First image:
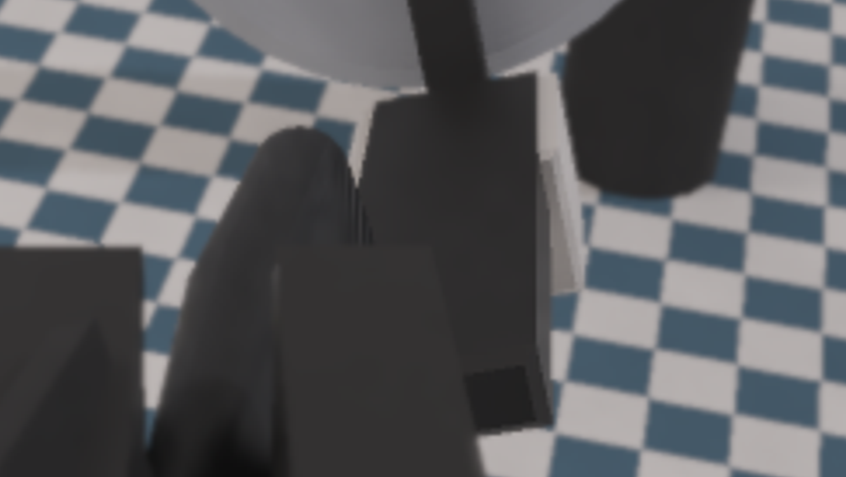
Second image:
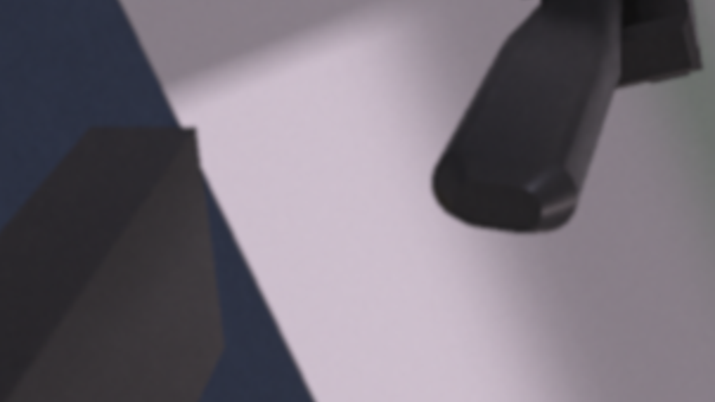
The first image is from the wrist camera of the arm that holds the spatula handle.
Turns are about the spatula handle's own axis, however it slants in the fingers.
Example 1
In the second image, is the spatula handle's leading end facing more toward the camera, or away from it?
toward
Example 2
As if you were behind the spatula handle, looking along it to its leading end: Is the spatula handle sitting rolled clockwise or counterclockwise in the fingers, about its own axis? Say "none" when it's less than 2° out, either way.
counterclockwise
